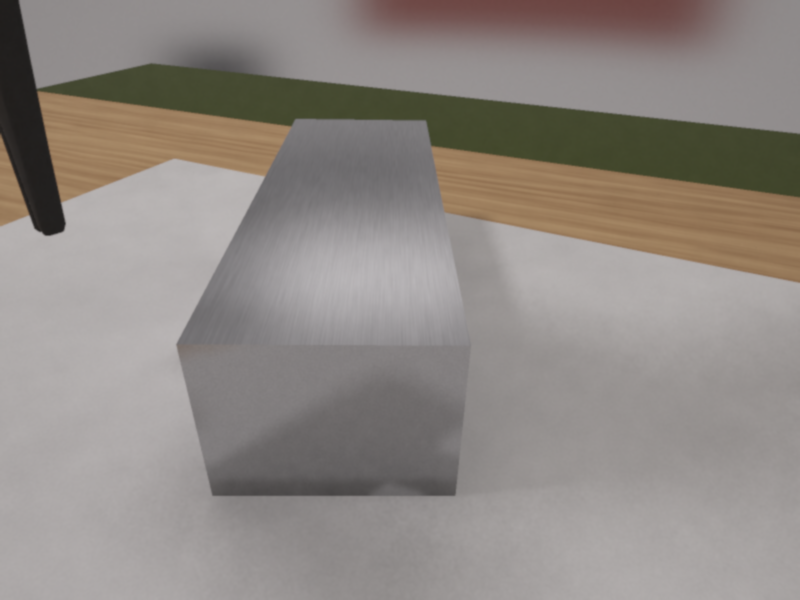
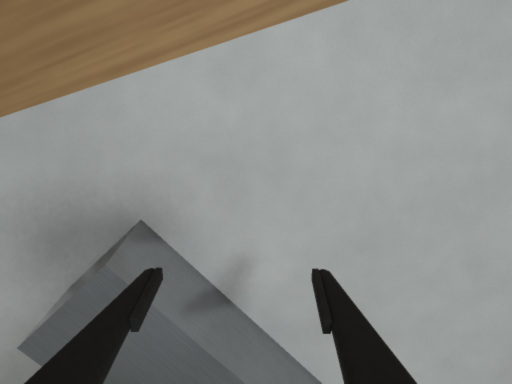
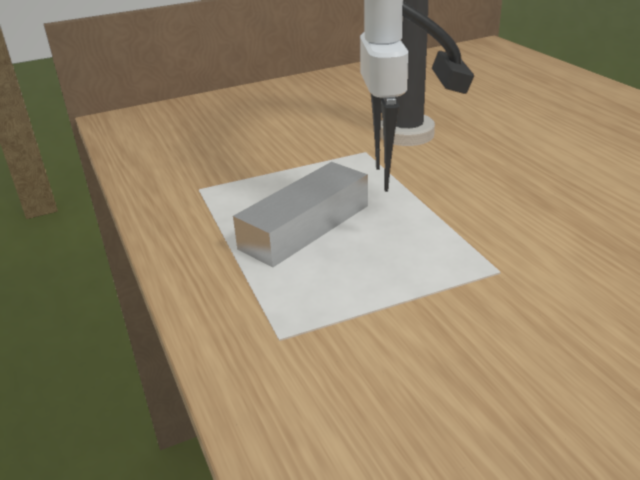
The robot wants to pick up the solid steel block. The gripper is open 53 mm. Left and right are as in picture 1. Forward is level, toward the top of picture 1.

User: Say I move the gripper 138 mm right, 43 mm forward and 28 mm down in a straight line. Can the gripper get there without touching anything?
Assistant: No.
